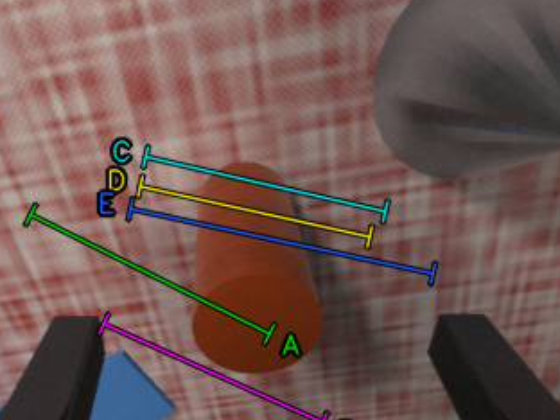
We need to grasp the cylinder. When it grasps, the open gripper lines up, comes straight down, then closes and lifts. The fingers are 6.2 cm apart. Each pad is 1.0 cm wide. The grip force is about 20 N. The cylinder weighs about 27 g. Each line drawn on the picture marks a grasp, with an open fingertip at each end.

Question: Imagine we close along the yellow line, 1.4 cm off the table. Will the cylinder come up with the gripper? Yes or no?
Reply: Yes
